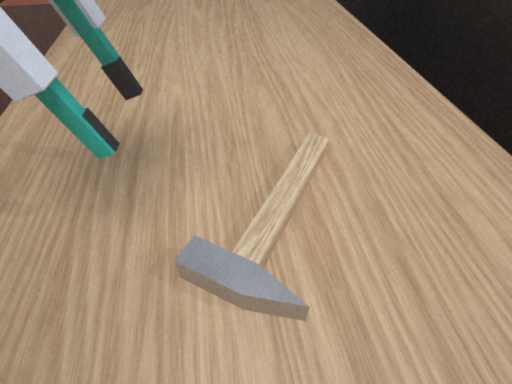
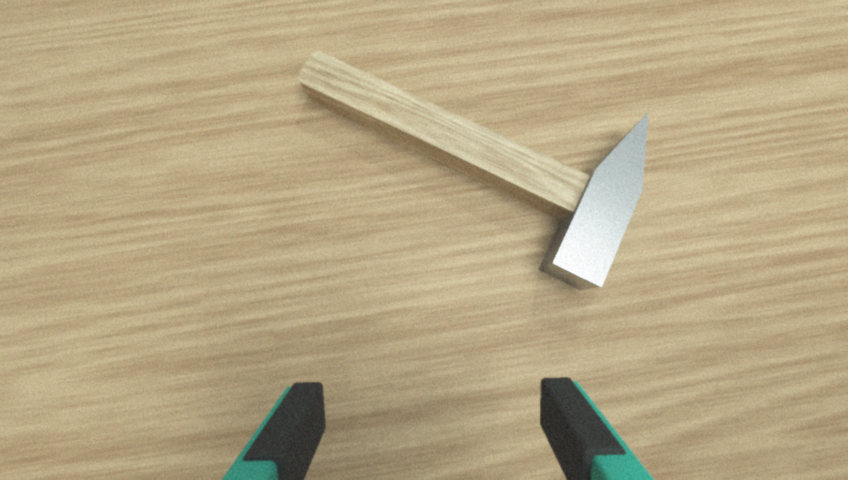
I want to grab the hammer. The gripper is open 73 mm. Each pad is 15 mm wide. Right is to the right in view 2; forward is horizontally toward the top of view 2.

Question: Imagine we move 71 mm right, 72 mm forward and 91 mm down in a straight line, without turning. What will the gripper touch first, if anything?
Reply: The hammer
